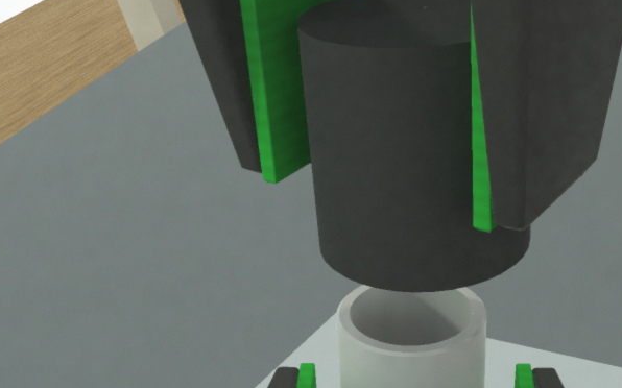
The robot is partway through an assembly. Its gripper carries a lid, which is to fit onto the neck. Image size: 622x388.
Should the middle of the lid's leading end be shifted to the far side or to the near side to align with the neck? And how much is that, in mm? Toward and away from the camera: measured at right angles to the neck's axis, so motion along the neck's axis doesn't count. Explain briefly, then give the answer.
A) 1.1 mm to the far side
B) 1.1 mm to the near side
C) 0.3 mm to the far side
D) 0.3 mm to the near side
Leading end at [424, 240], neck at [411, 310]
Gap along the axis ≈ 9.4 mm
Pushed straight on, it lands at [424, 315]
Its miss has a component of 5.2 px to the near side
Scale that way ≈ 4.92 px/mm
Offset = 5.2 / 4.92 = 1.1 mm
Answer: A

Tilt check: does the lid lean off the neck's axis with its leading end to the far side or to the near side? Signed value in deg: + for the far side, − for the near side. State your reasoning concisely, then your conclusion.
If it were straight, the lid would be seen about 62° from end-on
It's seen about 62° from end-on
Its rear end leans 62 - 62 = 0°
Answer: 0

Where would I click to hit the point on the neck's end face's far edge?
[411, 272]

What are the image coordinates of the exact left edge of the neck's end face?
[336, 311]

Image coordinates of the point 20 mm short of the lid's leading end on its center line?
[416, 52]

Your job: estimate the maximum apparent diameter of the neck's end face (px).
150 px

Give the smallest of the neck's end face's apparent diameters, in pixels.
81 px

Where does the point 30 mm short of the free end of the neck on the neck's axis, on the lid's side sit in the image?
[406, 44]

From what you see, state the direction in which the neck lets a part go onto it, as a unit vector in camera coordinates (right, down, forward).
[0.03, 0.87, 0.49]

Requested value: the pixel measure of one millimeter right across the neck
9.0
